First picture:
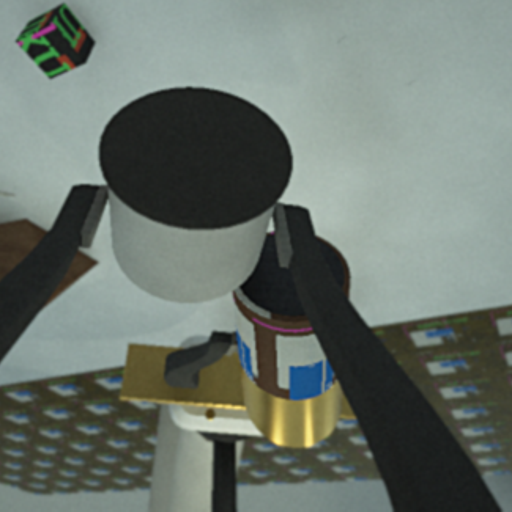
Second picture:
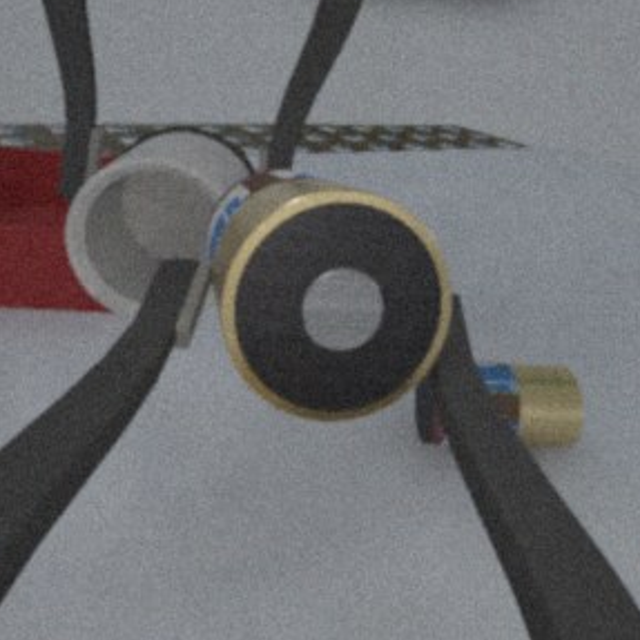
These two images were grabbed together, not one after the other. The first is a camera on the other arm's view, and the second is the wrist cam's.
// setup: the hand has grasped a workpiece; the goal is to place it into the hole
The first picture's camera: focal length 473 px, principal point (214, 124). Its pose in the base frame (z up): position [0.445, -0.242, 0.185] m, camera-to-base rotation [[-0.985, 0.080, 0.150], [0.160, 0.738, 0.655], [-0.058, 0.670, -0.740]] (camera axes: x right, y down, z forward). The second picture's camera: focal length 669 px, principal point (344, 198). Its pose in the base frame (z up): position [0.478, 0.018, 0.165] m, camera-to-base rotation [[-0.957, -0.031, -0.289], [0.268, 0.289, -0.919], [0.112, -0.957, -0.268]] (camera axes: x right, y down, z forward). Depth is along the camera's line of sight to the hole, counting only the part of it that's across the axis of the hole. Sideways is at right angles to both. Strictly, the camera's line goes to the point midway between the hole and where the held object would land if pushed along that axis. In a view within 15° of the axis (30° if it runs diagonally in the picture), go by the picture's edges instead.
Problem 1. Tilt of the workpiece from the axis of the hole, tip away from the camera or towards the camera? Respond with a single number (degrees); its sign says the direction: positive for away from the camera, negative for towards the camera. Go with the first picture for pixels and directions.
9
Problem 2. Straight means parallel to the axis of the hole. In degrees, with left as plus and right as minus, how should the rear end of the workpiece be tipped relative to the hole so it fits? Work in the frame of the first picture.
+14°
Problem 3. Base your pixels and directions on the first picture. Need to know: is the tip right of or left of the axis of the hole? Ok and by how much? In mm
30 mm right
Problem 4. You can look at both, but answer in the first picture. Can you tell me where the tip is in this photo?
(289, 270)
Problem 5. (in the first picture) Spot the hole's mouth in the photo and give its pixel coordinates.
(187, 232)
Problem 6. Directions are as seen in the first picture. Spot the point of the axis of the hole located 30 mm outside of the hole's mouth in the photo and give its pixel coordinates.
(181, 286)
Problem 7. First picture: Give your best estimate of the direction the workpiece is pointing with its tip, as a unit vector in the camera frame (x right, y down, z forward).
[-0.09, -0.86, -0.50]
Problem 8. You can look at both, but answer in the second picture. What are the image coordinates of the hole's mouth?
(154, 243)
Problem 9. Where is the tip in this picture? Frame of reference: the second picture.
(279, 241)
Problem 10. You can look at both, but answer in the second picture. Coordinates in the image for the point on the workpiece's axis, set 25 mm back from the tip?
(297, 261)
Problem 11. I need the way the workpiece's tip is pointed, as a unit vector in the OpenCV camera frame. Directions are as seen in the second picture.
[-0.24, -0.09, 0.97]
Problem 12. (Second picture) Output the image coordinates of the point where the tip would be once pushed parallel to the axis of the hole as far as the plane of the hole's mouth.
(281, 234)
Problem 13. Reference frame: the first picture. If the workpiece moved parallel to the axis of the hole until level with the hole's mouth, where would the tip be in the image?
(293, 260)
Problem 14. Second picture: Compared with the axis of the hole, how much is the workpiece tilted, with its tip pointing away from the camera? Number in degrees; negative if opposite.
15
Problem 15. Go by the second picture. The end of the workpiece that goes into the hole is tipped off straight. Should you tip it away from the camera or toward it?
toward
